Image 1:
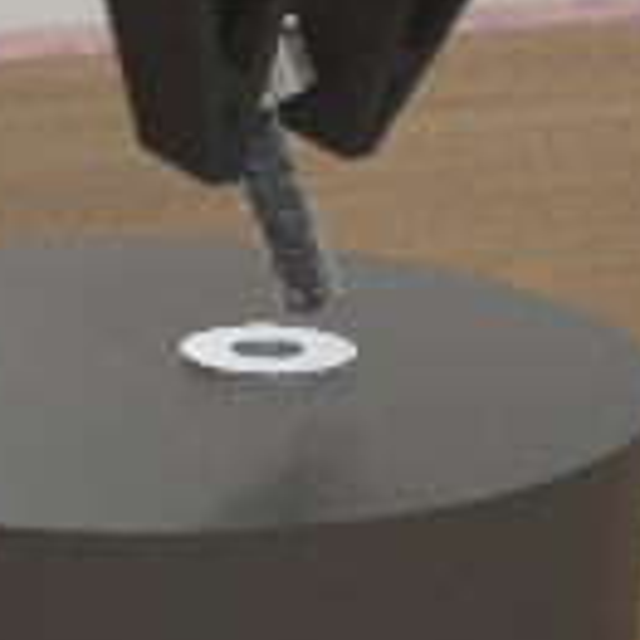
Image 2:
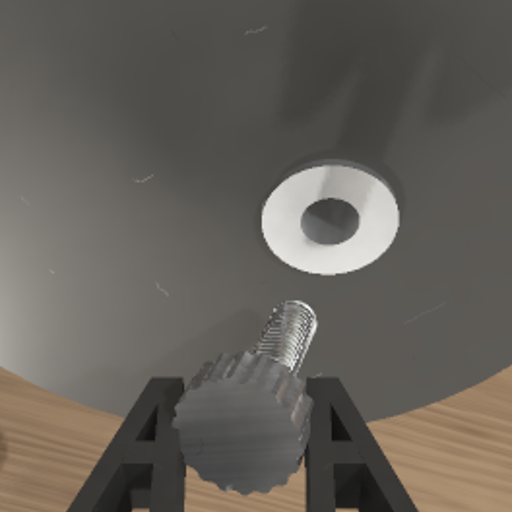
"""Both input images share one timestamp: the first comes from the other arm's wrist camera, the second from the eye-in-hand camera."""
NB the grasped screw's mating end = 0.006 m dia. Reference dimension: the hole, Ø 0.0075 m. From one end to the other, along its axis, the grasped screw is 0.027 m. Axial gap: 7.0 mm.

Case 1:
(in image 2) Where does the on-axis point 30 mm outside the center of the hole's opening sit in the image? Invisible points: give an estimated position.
[344, 399]
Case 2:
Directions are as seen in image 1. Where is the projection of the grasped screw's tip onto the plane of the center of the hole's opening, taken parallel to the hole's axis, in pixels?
[310, 378]
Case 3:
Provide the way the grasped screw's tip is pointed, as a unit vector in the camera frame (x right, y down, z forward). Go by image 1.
[0.37, 0.89, 0.28]
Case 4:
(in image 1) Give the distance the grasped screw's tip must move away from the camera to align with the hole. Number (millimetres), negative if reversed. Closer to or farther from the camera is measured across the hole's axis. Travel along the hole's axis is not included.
10
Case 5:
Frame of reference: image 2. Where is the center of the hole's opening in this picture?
[330, 222]
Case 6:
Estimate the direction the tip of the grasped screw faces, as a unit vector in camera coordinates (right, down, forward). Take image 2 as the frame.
[0.26, -0.39, 0.89]
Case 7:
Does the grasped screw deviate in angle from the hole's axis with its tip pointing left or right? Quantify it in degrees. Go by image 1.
Right, 21°
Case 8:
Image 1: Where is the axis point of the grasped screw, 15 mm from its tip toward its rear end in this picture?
[262, 161]
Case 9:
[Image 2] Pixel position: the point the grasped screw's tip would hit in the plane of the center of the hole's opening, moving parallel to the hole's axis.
[294, 283]
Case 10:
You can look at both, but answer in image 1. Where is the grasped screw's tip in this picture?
[313, 307]
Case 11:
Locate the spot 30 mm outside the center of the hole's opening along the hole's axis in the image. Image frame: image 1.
[279, 47]
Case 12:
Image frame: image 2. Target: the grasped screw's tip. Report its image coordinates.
[295, 320]
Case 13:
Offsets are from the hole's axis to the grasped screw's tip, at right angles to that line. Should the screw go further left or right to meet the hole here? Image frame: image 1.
left
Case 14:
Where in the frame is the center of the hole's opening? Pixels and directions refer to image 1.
[268, 348]
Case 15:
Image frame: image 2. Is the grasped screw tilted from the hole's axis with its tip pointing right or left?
Right
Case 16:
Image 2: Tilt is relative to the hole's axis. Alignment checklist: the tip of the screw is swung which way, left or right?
right
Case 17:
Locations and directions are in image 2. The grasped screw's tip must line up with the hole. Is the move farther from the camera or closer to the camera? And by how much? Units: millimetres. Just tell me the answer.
Closer, 10 mm
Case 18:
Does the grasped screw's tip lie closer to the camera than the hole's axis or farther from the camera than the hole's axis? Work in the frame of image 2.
Farther
